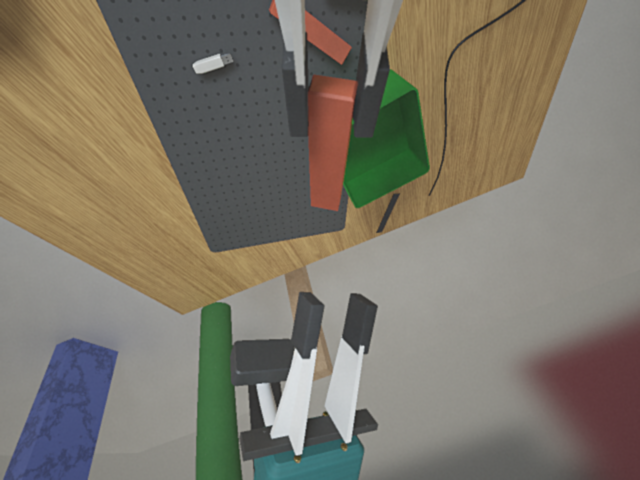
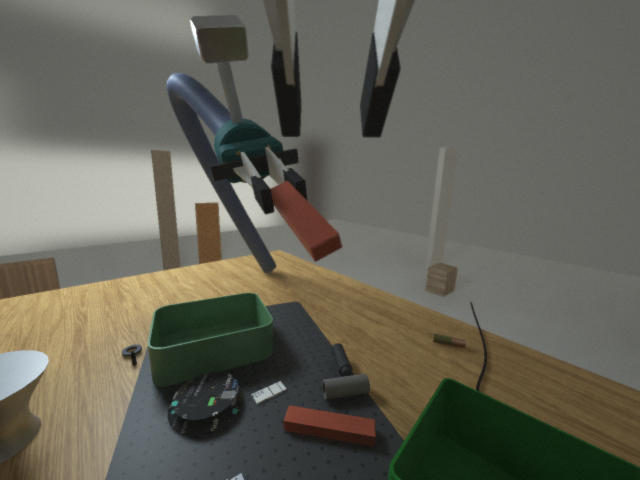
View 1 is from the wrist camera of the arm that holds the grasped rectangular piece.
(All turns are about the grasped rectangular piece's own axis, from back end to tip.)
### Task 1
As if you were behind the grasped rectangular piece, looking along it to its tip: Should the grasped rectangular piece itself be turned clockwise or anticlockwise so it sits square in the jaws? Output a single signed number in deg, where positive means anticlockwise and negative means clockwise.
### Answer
12.1
